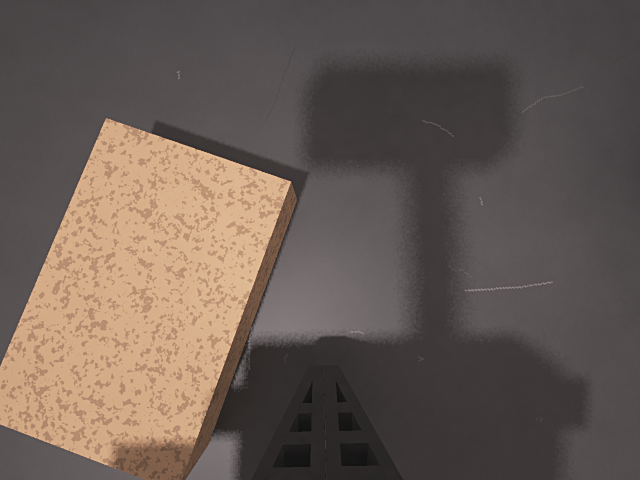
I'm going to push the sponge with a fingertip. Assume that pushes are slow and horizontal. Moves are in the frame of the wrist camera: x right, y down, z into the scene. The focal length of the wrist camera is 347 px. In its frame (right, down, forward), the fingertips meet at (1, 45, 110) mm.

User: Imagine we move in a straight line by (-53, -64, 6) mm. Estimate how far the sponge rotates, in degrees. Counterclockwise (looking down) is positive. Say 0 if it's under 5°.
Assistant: 34

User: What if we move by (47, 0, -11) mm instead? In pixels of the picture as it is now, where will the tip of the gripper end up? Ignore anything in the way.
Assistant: (488, 399)

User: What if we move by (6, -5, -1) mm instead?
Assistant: (342, 367)
